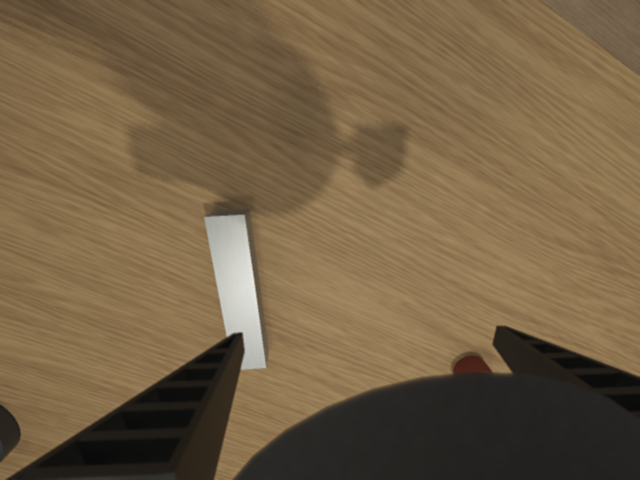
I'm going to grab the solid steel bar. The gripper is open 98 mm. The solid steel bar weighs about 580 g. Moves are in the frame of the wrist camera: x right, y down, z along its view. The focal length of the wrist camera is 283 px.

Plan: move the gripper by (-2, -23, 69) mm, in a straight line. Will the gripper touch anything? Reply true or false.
false

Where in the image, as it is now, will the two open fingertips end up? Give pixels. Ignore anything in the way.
(269, 265) and (423, 262)

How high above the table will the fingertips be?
52 mm
